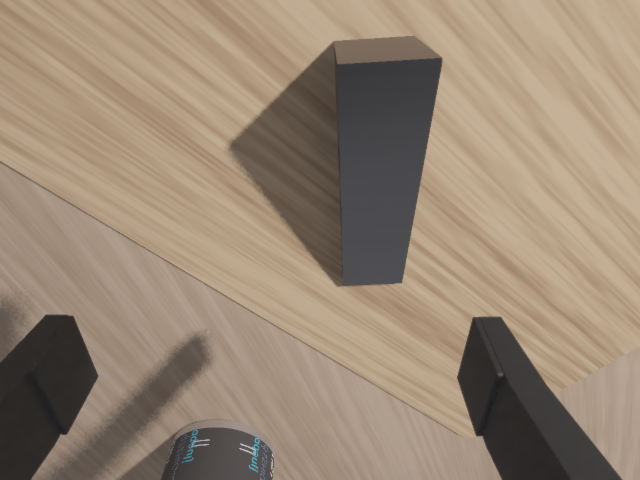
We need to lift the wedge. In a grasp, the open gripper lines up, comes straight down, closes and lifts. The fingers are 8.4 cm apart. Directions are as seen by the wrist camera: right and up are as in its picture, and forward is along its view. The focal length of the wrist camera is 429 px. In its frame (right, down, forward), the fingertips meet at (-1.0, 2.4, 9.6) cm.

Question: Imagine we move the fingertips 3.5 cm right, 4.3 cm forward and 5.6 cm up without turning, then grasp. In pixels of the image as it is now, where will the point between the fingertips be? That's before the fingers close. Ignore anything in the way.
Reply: (399, 142)

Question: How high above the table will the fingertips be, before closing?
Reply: 2.5 cm

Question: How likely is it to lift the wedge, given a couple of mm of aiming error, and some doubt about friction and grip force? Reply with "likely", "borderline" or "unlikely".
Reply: likely

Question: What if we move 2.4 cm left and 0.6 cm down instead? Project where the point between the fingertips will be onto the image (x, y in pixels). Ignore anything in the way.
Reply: (168, 375)

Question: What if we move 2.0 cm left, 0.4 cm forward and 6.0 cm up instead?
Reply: (192, 85)

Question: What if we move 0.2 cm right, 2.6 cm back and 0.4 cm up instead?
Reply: (271, 360)
